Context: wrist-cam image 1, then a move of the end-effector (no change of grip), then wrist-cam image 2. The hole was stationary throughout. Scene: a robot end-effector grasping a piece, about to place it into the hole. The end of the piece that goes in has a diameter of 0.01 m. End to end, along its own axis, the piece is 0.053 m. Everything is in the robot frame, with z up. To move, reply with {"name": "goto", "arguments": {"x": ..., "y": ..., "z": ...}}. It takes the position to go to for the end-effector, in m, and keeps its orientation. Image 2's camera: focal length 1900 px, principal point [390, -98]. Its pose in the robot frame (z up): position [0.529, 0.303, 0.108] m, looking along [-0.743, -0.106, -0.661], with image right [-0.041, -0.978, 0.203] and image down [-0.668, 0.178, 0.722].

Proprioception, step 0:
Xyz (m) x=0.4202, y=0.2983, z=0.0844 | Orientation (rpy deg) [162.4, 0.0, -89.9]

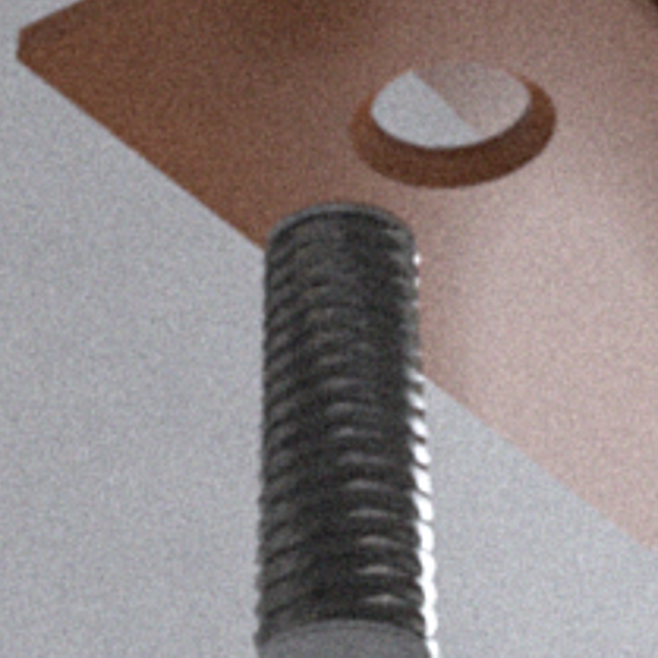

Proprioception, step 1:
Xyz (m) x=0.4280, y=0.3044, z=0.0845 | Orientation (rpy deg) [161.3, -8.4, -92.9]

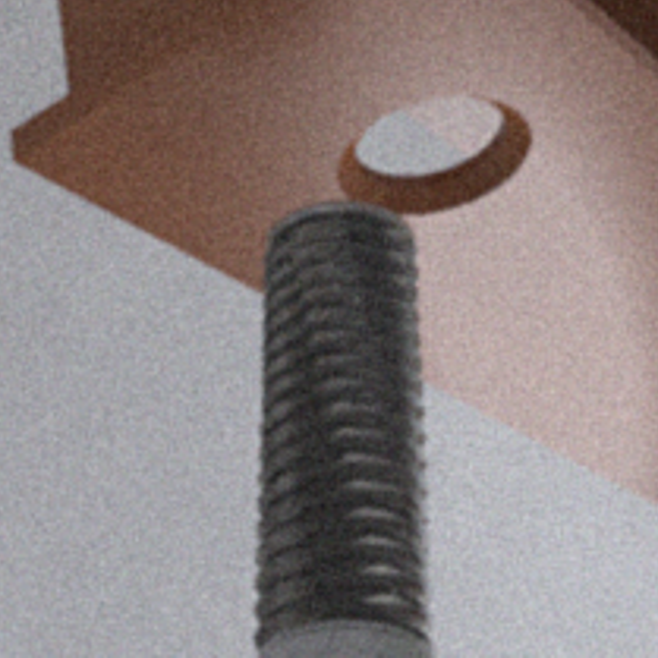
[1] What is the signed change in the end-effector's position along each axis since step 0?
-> x=0.0078, y=0.0061, z=0.0001

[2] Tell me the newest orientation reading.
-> [161.3, -8.4, -92.9]
